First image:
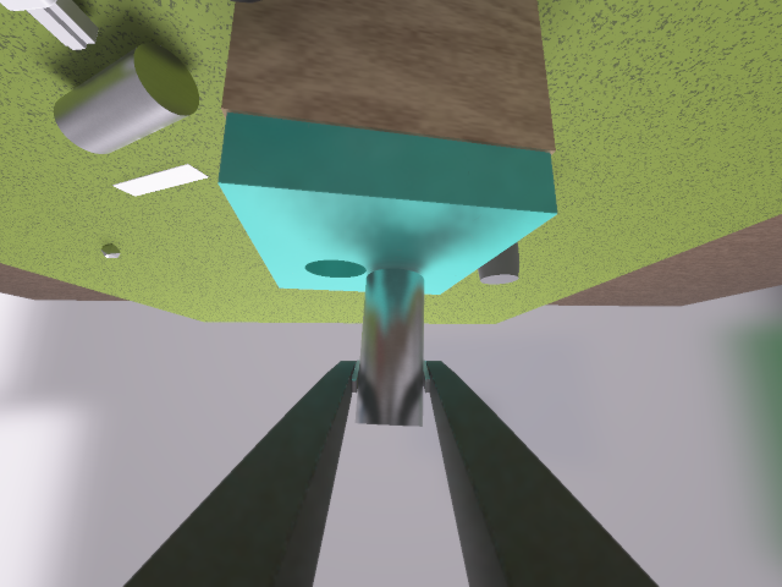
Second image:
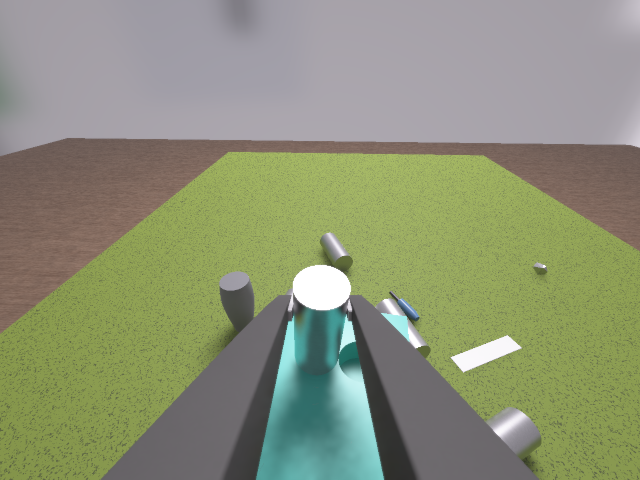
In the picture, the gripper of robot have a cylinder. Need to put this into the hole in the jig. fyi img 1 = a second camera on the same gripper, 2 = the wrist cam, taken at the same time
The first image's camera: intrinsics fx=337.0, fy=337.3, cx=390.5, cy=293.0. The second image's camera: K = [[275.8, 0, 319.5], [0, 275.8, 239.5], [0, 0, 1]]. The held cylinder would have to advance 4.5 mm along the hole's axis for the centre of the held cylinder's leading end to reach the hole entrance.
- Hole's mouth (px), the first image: (335, 269)
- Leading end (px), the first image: (395, 280)
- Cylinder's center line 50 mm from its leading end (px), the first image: (390, 400)
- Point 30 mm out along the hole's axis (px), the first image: (333, 338)
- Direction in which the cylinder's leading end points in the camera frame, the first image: [0.05, -0.94, 0.35]
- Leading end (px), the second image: (316, 352)
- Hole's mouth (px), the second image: (361, 360)
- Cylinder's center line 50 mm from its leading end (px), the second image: (320, 298)
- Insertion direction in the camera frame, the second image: [0.00, 0.85, 0.53]
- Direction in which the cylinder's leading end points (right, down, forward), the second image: [-0.05, 0.77, 0.64]
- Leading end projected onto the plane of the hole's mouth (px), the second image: (316, 357)
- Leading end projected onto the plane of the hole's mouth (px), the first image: (395, 270)
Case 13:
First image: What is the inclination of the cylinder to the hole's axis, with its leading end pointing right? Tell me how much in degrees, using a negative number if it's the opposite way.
3
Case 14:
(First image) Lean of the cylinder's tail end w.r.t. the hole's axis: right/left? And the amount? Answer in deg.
Left, 3°
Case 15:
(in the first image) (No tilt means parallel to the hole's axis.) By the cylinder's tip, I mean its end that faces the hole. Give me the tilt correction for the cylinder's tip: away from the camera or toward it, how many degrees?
Toward the camera, 7°
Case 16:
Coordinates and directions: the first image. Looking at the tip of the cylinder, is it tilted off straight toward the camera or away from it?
Away
